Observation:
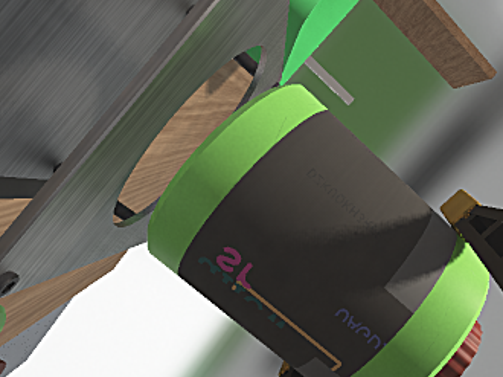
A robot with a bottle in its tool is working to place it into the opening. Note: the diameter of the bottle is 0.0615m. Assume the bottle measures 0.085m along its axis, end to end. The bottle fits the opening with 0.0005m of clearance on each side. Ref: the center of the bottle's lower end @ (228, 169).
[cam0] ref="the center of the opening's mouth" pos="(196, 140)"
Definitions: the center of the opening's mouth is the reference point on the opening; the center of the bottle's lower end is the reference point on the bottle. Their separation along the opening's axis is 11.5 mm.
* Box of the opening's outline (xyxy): [113, 46, 266, 227]
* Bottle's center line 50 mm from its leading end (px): (361, 284)
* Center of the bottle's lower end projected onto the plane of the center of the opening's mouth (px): (192, 140)
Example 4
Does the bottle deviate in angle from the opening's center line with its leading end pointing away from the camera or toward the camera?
Away
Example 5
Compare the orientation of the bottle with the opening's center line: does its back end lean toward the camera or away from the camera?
Toward
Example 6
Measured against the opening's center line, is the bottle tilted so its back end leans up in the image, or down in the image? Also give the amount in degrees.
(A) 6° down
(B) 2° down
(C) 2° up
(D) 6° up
B
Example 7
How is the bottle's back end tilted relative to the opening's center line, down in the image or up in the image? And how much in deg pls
Down, 2°
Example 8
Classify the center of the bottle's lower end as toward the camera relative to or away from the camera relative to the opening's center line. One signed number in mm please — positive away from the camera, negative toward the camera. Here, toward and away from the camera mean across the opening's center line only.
-2.8
